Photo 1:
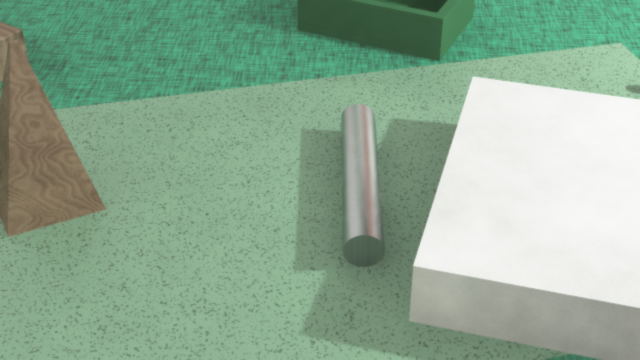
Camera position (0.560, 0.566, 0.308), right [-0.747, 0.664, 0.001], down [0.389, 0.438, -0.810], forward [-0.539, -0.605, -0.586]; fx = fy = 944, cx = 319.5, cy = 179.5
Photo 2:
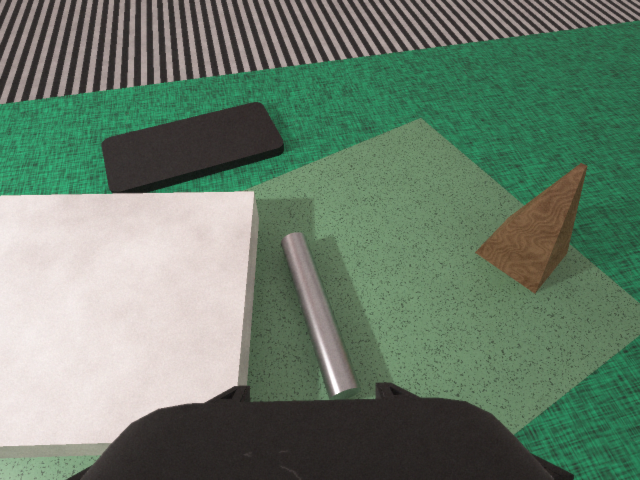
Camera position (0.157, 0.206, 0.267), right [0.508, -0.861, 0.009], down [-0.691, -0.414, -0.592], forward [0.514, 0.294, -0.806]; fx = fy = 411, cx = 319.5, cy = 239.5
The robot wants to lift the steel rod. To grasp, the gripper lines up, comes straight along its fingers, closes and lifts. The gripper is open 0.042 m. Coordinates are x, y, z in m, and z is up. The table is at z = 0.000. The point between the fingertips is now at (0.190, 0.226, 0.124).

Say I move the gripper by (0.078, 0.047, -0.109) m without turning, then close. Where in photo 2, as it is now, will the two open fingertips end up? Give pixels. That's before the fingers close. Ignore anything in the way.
(282, 305) and (344, 304)

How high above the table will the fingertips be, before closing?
0.015 m

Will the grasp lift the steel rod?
Yes

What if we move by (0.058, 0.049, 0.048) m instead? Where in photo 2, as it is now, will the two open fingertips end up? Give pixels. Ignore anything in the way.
(217, 136) and (337, 135)

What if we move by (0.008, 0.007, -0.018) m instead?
(252, 385) and (361, 382)

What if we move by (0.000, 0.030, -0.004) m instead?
(184, 358) and (299, 355)

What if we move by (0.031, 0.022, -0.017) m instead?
(256, 318) and (355, 316)

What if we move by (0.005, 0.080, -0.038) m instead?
(129, 321) and (218, 319)

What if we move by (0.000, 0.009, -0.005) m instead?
(231, 389) and (351, 386)
